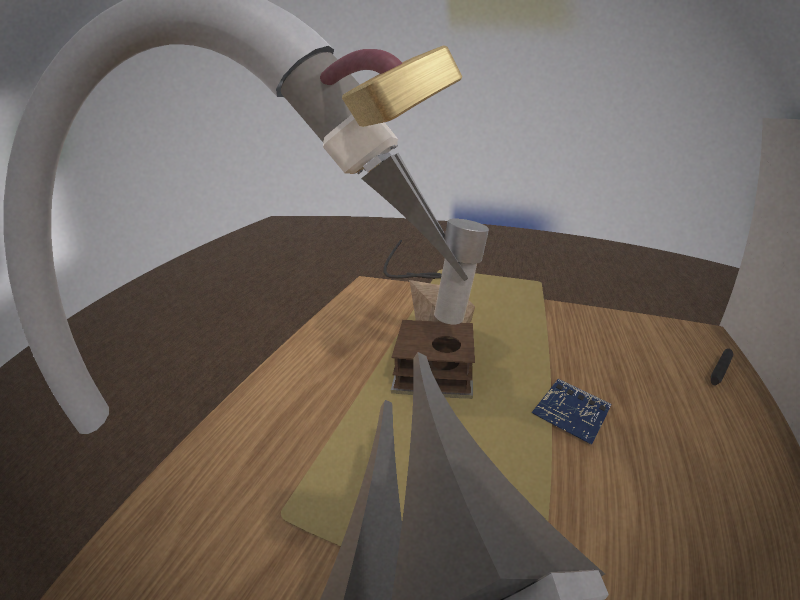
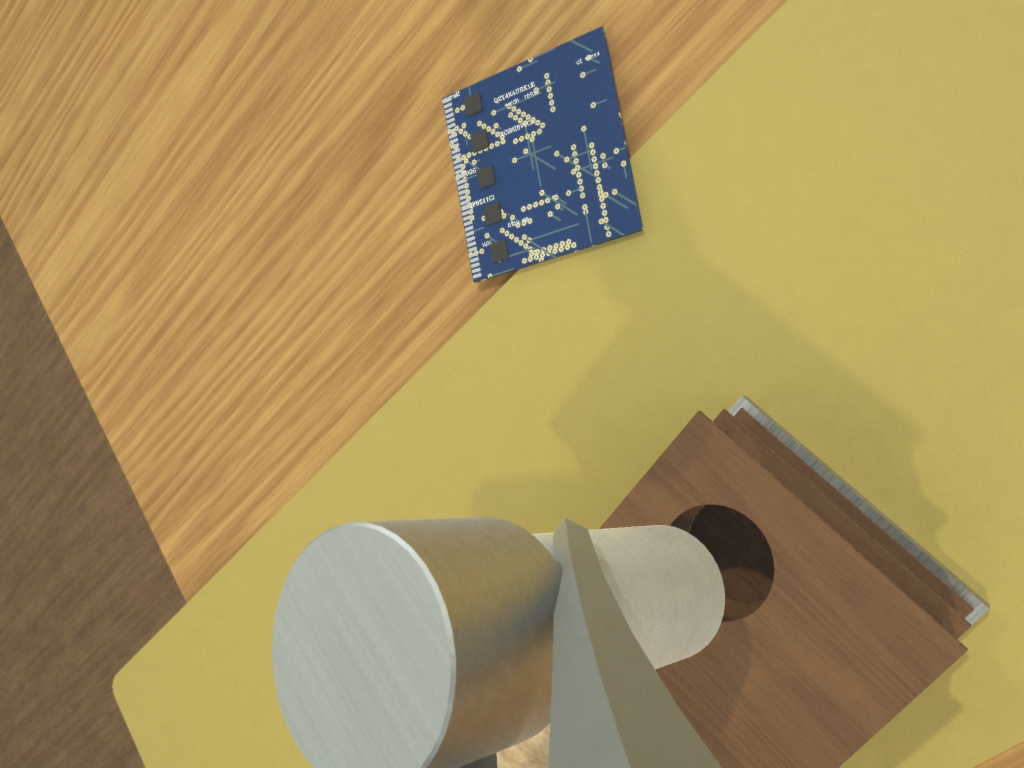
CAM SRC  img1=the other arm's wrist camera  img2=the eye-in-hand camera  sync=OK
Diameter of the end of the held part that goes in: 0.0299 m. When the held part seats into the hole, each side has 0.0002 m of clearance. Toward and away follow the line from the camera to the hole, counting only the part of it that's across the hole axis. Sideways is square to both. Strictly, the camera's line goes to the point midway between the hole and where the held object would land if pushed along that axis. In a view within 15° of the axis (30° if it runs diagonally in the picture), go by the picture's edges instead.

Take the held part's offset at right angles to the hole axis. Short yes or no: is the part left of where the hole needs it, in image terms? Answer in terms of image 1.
No
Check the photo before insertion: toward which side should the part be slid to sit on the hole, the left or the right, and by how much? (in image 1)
The left, 1.0 mm
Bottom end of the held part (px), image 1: [448, 316]
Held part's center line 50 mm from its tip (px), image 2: [534, 618]
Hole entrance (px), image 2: [714, 563]
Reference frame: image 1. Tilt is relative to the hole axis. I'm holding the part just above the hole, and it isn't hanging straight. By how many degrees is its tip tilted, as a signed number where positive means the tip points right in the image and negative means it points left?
-8.7°
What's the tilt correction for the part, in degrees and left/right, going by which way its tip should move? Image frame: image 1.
8.7° right
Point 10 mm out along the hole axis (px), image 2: [702, 570]
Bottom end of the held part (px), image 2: [662, 591]
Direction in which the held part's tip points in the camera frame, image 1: [-0.12, 0.87, 0.47]
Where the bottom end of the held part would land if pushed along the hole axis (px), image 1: [447, 342]
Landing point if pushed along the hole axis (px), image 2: [706, 566]
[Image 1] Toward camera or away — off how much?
2.1 mm away from the camera.
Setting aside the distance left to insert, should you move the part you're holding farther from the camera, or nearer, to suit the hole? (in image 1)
Nearer
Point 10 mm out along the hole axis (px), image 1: [446, 336]
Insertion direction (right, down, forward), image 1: [0.03, 0.88, 0.46]
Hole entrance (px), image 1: [446, 344]
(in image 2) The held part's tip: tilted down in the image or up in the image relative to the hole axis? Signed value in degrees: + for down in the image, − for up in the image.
8.3
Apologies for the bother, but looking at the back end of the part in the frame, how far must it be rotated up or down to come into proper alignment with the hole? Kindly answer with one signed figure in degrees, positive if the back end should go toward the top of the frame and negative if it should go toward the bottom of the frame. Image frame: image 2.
-8.3°
